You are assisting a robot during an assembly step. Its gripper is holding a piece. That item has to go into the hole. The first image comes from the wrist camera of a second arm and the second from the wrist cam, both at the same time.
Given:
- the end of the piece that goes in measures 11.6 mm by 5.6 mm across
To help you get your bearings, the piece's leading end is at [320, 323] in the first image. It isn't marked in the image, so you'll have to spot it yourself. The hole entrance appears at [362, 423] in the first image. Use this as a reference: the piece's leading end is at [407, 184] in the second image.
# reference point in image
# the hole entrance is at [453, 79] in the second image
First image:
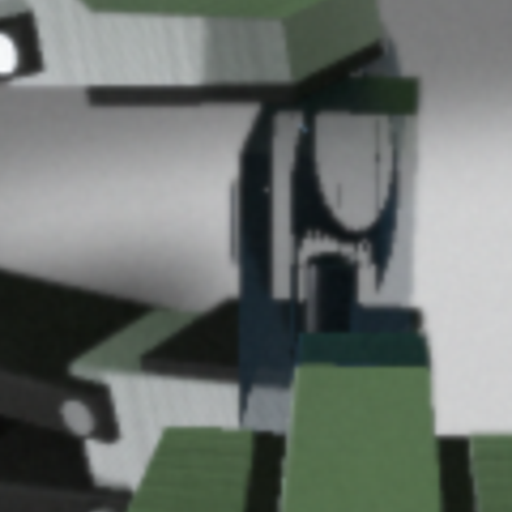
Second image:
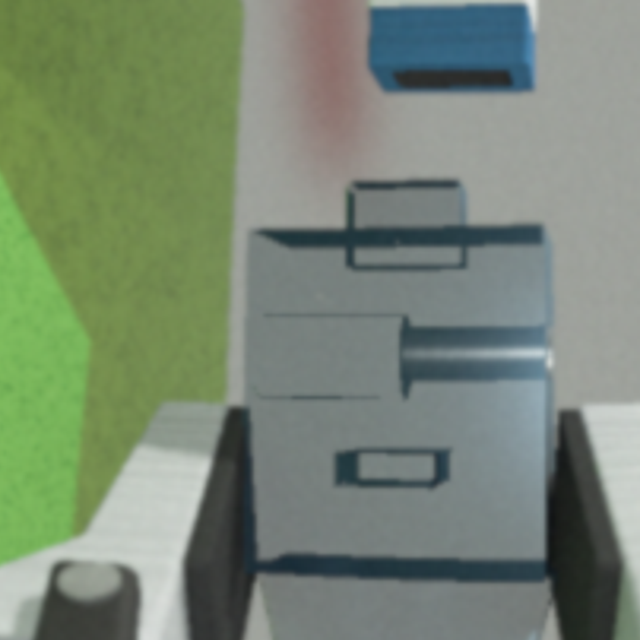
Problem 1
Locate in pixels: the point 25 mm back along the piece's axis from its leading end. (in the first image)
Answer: [337, 234]
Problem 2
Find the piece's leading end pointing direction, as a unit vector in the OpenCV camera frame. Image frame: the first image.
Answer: [-0.05, 0.18, -0.98]
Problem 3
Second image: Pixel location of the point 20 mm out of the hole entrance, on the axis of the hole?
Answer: [447, 266]
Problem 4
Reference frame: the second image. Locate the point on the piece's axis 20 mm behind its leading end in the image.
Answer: [405, 384]
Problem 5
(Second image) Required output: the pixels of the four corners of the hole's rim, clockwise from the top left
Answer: [389, 70], [509, 68], [514, 87], [400, 88]
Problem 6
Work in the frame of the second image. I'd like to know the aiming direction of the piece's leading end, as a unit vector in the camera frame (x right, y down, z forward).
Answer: [0.01, -0.97, 0.22]
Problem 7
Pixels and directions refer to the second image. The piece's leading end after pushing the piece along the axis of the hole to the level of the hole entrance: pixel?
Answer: [411, 68]
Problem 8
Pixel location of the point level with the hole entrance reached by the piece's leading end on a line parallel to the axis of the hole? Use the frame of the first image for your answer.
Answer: [316, 381]
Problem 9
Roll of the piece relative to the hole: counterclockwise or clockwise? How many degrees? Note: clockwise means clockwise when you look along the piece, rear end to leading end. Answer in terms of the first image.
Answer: counterclockwise, 0.5°
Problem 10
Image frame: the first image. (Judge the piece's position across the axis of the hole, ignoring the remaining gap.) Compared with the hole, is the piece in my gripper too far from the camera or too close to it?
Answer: It's too close to the camera.
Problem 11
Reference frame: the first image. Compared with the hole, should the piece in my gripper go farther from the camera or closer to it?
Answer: It should go farther from the camera.
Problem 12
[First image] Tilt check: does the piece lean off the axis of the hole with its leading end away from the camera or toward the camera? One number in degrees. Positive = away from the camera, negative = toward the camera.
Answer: -1.4
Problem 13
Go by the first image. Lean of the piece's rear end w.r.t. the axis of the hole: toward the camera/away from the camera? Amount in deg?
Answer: away, 1.4°
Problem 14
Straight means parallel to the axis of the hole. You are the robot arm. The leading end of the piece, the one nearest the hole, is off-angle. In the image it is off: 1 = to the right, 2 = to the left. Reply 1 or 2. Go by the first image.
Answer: 2
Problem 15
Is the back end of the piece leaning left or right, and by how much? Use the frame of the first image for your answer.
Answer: Right, 2.3°
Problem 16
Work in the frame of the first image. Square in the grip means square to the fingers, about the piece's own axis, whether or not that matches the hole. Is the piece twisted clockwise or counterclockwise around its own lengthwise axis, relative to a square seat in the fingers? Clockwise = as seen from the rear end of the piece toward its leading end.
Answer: counterclockwise
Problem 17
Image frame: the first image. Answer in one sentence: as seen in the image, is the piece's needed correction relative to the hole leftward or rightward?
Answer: Its needed correction is rightward.
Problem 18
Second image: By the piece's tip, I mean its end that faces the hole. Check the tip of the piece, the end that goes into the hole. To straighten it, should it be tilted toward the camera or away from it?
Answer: Away from it
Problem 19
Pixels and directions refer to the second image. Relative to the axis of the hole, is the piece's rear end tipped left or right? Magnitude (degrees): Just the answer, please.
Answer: right, 1.8°
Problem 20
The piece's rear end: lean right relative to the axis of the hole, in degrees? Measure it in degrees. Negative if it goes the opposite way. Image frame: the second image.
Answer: 1.8
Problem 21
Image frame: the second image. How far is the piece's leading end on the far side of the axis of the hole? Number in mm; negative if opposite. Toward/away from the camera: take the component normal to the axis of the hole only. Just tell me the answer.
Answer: -3
